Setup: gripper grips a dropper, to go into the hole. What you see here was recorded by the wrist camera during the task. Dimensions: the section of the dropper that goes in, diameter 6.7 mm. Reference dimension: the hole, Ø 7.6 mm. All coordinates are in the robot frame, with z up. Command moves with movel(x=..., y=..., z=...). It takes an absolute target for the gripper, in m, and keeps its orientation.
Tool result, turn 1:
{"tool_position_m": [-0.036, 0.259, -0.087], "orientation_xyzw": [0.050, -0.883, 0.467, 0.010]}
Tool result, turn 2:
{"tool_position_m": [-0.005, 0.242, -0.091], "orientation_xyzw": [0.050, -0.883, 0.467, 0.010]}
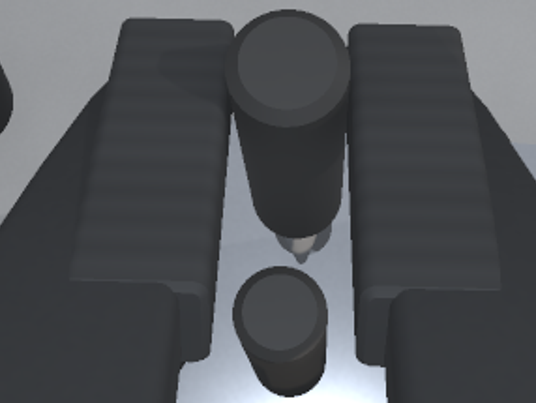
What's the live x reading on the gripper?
-0.005 m

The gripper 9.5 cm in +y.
movel(x=-0.005, y=0.337, z=-0.091)
